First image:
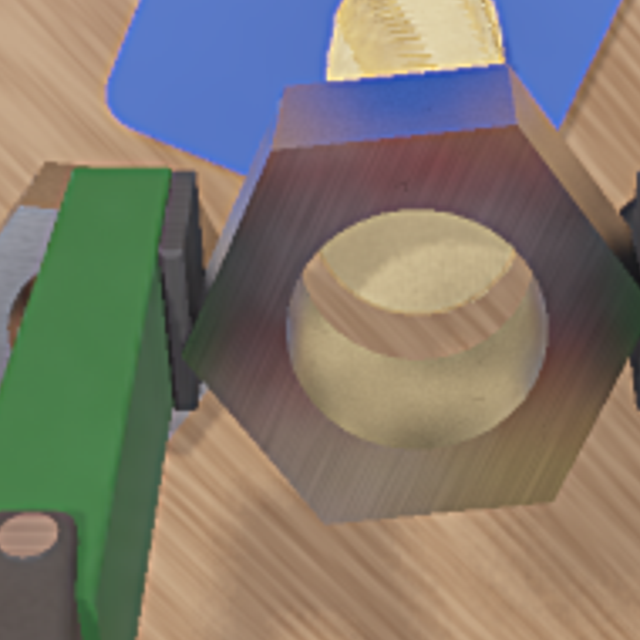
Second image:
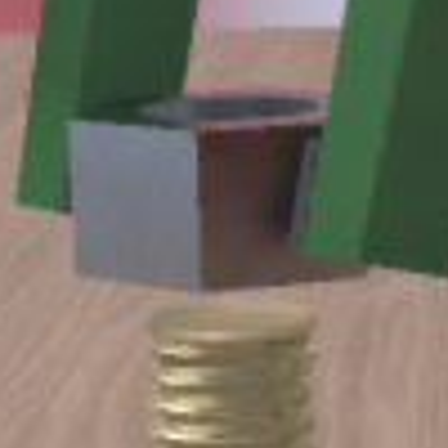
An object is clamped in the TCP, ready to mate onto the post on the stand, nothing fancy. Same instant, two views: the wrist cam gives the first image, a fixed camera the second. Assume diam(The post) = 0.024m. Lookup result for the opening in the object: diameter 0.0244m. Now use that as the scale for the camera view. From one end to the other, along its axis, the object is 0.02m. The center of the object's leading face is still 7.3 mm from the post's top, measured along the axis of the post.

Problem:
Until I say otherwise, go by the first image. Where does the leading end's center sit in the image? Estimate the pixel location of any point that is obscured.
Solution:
(417, 252)
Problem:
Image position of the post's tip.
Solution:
(417, 218)
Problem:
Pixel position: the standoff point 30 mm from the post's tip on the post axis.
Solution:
(417, 332)
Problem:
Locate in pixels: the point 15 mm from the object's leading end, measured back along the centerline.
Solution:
(417, 309)
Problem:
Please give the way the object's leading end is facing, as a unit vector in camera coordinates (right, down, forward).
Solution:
[-0.01, -0.36, 0.93]
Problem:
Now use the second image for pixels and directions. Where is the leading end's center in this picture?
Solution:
(235, 260)
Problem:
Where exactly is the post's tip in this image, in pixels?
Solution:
(231, 315)
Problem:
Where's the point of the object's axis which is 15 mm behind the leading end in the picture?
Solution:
(232, 148)
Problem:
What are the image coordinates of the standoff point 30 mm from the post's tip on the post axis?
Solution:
(225, 91)
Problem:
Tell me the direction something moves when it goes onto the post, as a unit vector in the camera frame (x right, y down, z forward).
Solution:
[0.03, 0.96, 0.26]
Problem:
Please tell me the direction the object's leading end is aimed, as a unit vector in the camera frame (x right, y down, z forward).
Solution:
[0.03, 0.96, 0.26]
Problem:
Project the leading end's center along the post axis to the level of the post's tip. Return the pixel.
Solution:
(237, 314)
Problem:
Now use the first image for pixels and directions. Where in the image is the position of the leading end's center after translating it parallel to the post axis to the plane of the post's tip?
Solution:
(417, 227)
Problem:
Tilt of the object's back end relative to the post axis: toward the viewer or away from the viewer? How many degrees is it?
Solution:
0 degrees
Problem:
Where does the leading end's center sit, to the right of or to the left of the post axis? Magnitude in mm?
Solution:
0.0 mm
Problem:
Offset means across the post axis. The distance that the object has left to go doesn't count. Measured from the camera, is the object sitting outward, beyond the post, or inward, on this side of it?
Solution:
Outward
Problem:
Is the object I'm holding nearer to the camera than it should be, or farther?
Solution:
It's farther than it should be.
